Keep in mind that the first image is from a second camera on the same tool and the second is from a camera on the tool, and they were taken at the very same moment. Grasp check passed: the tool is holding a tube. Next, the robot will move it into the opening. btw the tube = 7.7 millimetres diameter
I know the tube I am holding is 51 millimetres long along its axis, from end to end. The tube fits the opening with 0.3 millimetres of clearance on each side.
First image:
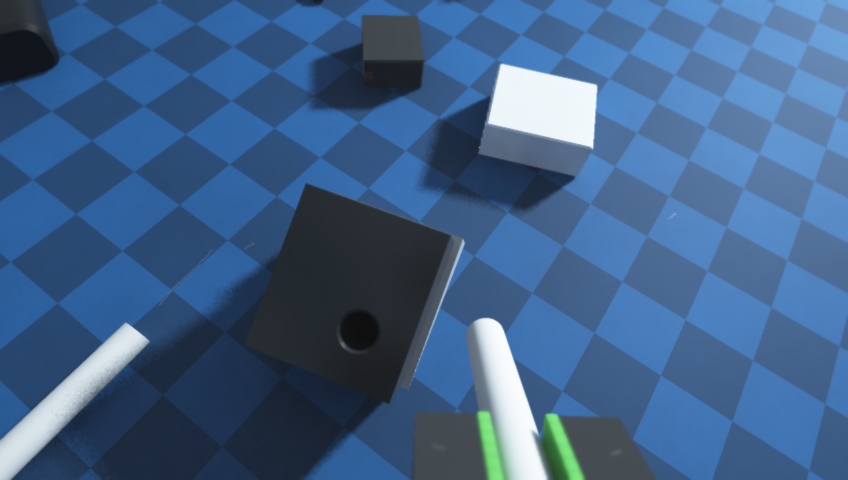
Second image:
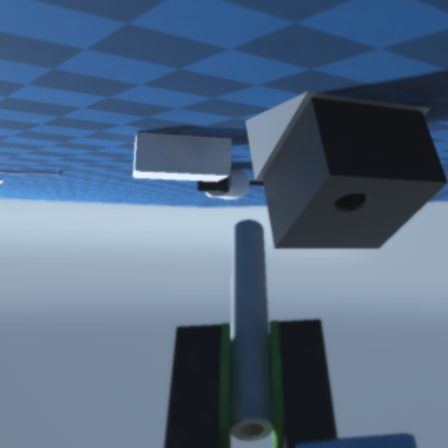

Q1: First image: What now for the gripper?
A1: Swing the tube's tail end 5 degrees to the left and 21 degrees toward the top of the picture, pivoting on its tip. Shift the tube 26.9 mm to the left. Then slide it straight in.
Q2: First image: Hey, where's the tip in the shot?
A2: [484, 335]
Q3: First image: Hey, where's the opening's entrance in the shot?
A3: [358, 331]
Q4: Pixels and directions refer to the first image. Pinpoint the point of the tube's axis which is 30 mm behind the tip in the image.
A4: [509, 432]
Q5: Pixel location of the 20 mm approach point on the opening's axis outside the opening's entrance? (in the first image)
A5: [332, 343]
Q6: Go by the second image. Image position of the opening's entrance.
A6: [351, 202]
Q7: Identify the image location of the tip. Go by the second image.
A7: [248, 231]
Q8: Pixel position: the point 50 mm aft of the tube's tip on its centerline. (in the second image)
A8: [251, 423]
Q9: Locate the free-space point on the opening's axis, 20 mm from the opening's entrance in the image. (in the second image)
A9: [369, 275]
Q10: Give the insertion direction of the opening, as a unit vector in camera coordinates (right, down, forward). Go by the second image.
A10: [-0.19, -0.83, 0.52]
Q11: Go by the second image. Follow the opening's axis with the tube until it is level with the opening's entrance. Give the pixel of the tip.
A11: [246, 217]
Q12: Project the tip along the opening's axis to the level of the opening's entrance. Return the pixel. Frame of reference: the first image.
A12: [484, 333]
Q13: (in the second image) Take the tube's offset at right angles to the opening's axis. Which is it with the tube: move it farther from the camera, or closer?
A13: Move it farther from the camera, 3.4 mm.
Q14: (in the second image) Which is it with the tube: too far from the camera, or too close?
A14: Too close to the camera, 3.4 mm.
